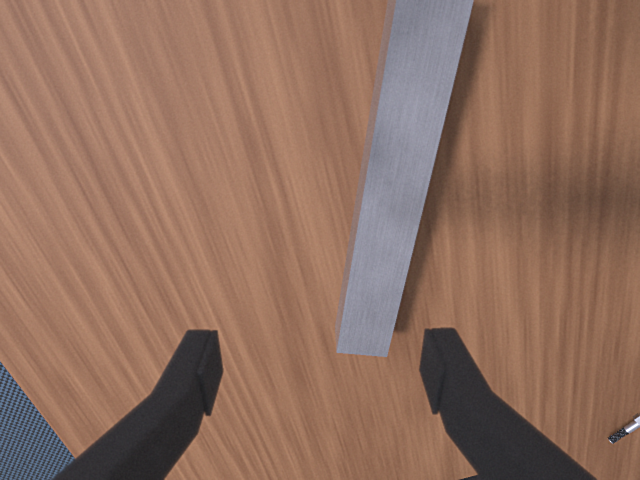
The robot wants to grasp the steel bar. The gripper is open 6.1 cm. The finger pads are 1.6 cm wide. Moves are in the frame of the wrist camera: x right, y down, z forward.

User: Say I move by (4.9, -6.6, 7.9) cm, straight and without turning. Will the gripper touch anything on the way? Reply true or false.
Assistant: false

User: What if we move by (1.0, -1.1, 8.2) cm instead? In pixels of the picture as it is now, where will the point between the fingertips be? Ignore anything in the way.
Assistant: (340, 285)

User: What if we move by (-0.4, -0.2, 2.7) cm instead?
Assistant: (309, 323)

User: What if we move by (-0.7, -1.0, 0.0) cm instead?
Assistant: (299, 315)
